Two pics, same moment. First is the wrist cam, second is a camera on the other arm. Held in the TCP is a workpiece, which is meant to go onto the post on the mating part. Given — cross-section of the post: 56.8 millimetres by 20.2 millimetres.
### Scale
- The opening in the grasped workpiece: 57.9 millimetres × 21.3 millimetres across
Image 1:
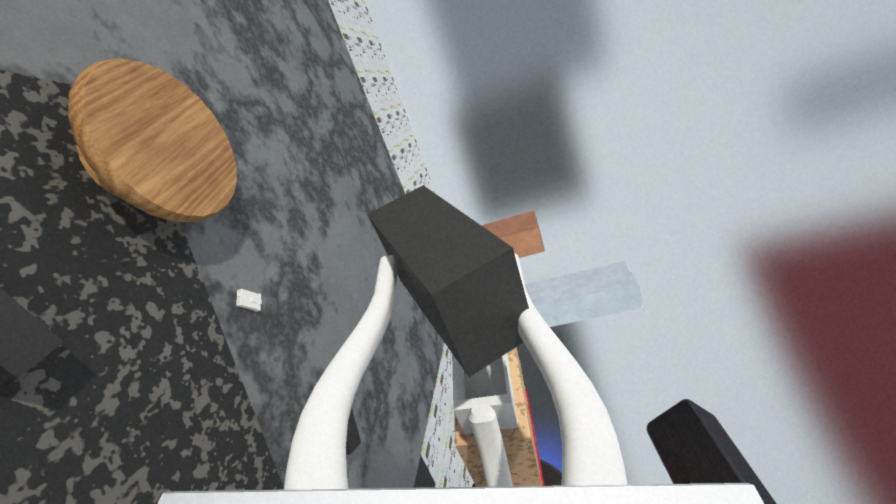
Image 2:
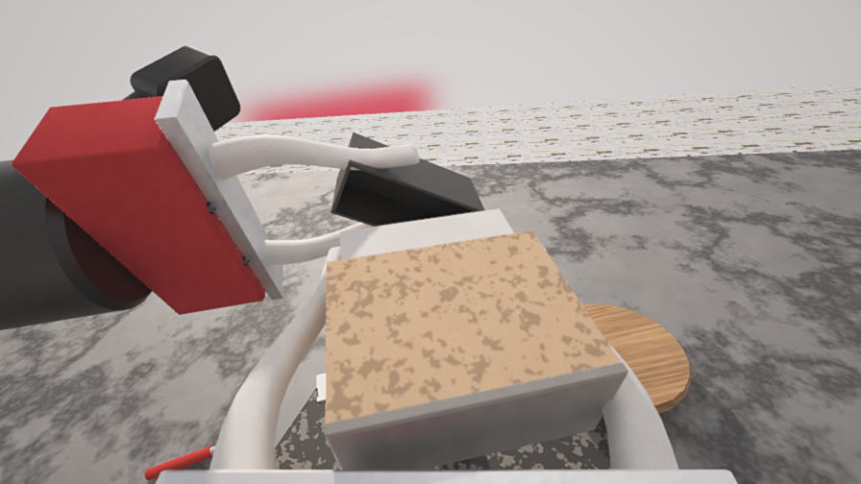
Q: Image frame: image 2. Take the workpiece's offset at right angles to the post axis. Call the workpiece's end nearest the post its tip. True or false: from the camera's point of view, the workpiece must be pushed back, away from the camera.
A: False
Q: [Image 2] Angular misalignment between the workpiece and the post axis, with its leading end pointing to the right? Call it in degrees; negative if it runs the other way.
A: -4
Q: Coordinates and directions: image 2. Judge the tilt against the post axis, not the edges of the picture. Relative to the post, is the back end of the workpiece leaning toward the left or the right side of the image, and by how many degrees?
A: Toward the right side, 4 degrees
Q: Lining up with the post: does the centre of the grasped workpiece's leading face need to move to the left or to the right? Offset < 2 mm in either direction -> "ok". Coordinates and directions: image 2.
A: ok
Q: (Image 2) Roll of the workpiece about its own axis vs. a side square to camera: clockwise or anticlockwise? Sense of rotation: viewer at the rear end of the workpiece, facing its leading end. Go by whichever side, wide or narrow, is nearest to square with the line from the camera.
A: Anticlockwise
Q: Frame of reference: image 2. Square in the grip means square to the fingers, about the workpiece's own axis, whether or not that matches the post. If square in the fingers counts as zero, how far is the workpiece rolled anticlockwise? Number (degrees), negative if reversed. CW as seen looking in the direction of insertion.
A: 26
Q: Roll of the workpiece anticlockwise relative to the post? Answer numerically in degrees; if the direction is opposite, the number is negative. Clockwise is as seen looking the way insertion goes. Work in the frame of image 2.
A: 27
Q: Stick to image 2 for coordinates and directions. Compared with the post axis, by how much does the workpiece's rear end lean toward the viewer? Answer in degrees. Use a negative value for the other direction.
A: -5
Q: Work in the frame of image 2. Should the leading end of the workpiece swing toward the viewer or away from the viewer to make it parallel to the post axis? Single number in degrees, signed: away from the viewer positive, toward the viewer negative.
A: 5
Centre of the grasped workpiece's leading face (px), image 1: (457, 303)
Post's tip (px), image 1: (476, 339)
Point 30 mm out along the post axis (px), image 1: (460, 286)
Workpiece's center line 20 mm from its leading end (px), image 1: (440, 260)
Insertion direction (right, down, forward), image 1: [0.24, 0.74, 0.63]
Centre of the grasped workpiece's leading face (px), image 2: (410, 212)
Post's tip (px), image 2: (422, 242)
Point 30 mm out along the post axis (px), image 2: (409, 198)
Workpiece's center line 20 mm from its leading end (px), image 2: (406, 190)
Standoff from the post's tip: 23.0 mm
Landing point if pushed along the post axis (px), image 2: (420, 247)
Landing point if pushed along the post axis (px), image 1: (470, 342)
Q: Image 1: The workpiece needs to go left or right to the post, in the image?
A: Right
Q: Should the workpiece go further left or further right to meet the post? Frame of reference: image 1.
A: right
